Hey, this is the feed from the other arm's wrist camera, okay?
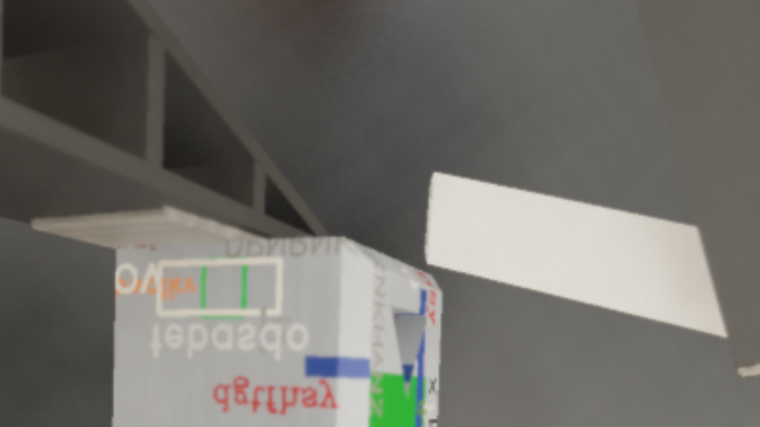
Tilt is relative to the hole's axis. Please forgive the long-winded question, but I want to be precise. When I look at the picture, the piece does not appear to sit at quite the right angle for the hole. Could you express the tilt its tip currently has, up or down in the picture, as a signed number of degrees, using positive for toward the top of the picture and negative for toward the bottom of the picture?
+14°

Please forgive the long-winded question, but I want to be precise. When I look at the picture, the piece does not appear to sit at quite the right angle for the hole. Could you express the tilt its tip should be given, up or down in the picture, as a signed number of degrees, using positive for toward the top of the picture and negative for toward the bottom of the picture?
-14°

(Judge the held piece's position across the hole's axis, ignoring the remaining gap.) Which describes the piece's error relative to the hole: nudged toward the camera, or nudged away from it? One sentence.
It's nudged away from the camera.

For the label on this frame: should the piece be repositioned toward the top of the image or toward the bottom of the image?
Bottom

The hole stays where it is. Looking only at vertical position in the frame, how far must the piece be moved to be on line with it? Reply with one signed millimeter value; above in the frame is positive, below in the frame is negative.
-14 mm
